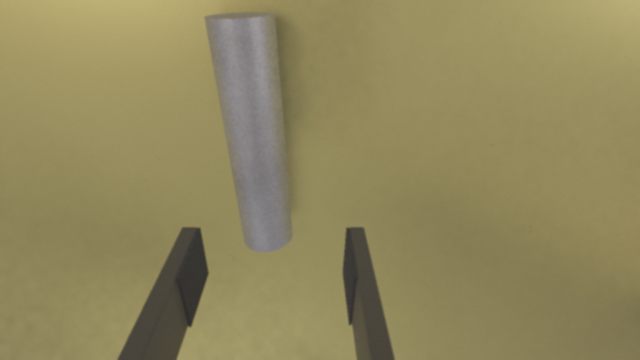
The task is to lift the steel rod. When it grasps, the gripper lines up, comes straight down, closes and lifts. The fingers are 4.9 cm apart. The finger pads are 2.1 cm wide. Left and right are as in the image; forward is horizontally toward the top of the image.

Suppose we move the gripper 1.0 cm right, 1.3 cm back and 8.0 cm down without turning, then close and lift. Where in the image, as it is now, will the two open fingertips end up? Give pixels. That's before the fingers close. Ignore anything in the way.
[261, 171] and [347, 172]

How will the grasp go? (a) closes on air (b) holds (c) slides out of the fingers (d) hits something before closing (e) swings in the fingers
d
